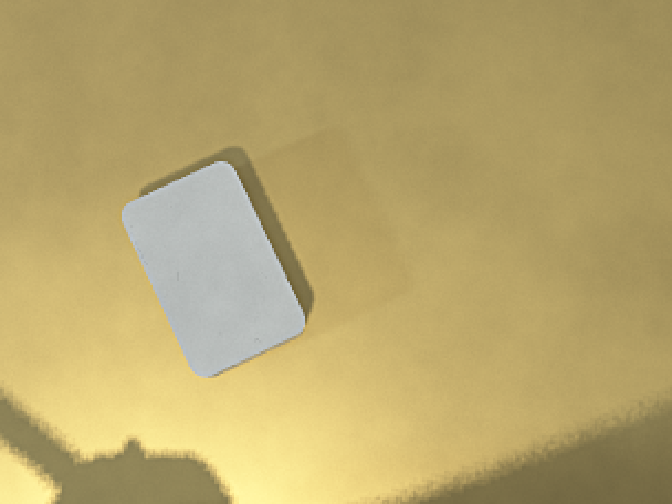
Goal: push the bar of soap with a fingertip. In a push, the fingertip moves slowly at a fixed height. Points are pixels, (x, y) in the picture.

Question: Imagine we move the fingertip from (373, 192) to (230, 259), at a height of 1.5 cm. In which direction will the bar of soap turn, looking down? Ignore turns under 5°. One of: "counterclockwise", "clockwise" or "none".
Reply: none
